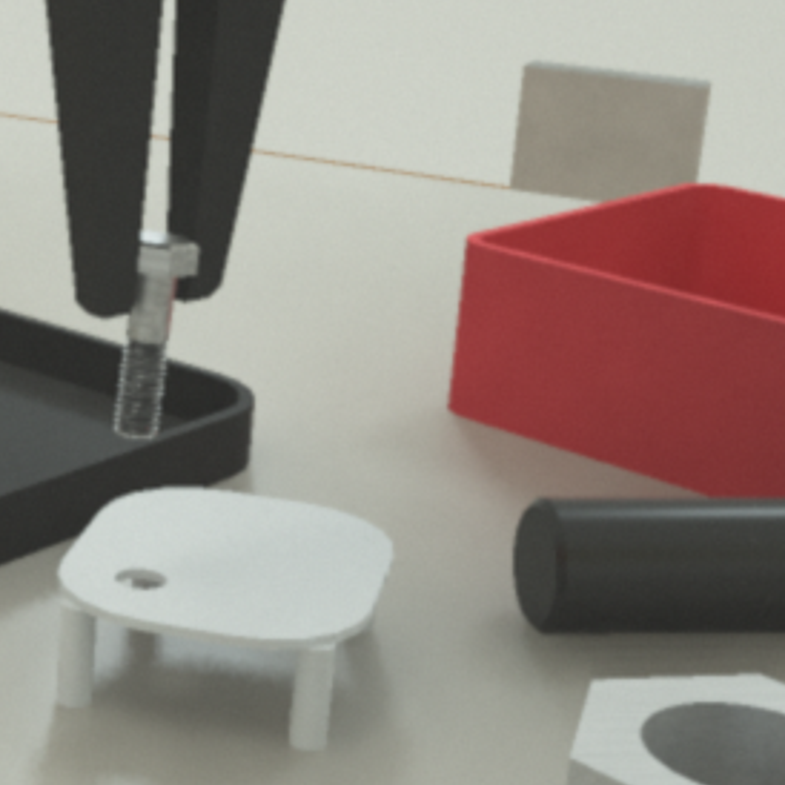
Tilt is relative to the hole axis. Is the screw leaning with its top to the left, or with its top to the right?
Top to the right
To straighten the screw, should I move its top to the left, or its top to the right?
Top to the left
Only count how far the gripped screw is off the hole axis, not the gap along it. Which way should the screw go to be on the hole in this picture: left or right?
right
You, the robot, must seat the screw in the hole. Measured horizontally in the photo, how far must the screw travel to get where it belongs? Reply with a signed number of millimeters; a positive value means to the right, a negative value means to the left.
+2.2 mm
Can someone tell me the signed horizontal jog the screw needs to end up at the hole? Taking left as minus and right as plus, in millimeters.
+2.2 mm
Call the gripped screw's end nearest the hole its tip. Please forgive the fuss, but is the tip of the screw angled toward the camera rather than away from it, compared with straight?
Yes
